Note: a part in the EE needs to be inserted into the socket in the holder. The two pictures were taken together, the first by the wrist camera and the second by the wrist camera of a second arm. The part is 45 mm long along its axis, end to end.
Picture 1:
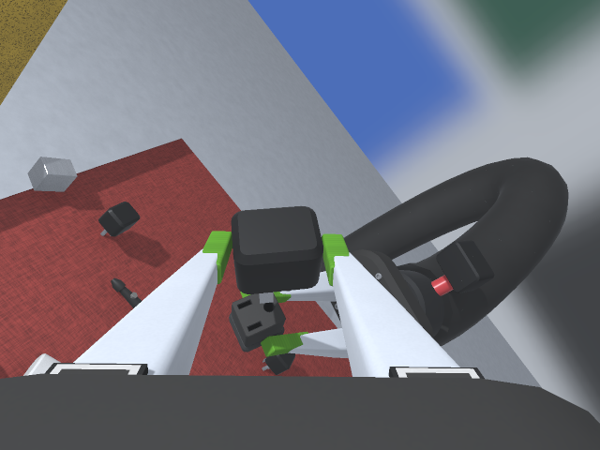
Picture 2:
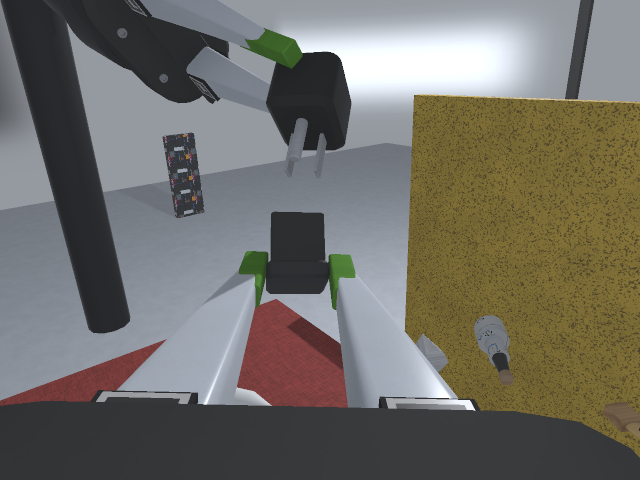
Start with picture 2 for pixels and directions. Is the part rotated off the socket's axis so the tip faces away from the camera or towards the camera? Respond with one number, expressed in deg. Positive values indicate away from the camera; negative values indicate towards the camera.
-1
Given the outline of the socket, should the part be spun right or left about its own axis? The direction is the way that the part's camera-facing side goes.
right
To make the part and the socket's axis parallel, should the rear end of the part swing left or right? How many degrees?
11° left
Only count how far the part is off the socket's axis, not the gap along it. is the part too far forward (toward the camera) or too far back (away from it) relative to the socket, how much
too far forward, 7.8 mm
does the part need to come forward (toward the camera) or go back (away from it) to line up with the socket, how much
back, 7.8 mm
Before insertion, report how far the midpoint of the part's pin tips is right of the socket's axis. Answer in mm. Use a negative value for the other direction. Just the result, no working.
+1.2
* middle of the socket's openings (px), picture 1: x=258, y=311
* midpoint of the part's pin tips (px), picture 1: x=275, y=289
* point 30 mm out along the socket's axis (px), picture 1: x=262, y=289
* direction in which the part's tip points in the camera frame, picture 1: [-0.05, 0.63, 0.77]
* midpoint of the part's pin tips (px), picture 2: x=298, y=167
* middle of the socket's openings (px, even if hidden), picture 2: x=296, y=223
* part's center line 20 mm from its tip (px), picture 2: x=306, y=126
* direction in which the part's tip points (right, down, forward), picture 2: [-0.16, 0.92, -0.37]
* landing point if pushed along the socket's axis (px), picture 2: x=299, y=215
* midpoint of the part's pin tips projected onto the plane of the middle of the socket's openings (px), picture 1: x=272, y=304
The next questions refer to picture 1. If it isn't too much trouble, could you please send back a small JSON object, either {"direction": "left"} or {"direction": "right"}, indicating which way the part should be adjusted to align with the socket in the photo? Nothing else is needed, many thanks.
{"direction": "left"}
